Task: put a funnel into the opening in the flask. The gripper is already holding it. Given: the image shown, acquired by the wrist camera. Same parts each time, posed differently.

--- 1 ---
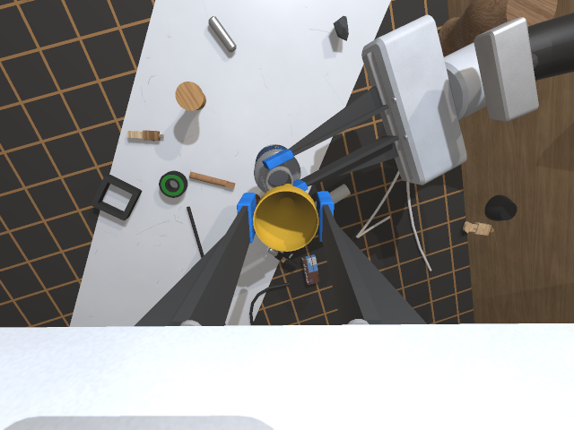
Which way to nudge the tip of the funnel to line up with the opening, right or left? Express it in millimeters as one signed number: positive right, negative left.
-6

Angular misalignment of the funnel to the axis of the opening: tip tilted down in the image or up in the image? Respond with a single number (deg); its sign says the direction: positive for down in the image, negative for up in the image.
-1
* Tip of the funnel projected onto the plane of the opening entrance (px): [286, 186]

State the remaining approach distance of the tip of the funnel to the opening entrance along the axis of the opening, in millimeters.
Can't tell exactly when looking along the axis: roughly 4 to 30 mm. A look from the side would settle it.

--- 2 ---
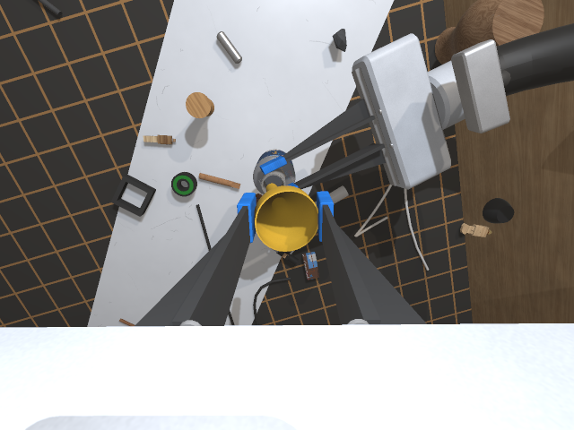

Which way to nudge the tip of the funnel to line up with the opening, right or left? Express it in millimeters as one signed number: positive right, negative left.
0

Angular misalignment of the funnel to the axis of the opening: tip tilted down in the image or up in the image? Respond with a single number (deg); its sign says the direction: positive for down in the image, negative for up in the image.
0
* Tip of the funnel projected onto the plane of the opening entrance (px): [272, 178]

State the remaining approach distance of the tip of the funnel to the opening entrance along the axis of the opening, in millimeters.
Can't tell exactly when looking along the axis: roughly 31 to 60 mm. A look from the side would settle it.

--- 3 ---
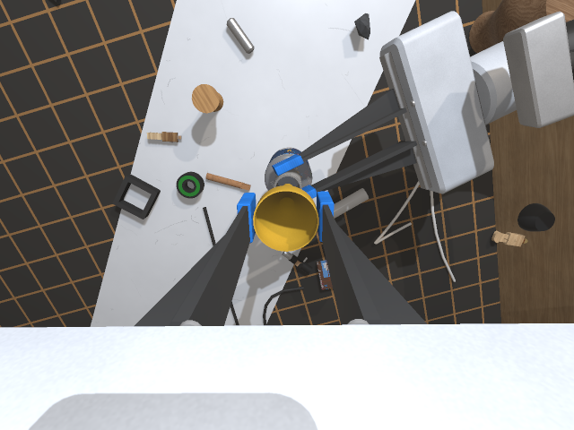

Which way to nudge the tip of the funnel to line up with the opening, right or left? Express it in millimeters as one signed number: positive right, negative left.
0

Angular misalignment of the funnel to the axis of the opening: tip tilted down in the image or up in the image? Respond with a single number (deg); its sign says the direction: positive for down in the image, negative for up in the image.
0
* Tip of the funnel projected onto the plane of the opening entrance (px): [287, 188]

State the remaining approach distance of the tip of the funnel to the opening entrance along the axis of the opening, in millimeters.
Can't tell exactly when looking along the axis: roughly 0 to 21 mm. A look from the side would settle it.

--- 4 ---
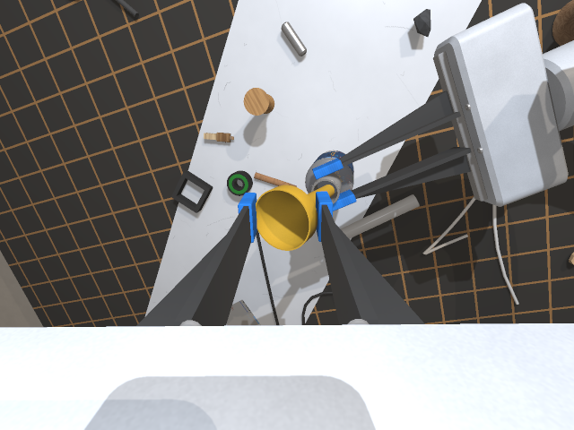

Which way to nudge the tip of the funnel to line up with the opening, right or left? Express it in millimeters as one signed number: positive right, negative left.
-3
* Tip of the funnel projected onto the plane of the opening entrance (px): [329, 188]

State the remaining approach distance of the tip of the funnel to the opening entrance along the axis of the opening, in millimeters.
Can't tell exactly from this far: roughly 1 to 26 mm. A closer look would settle it.
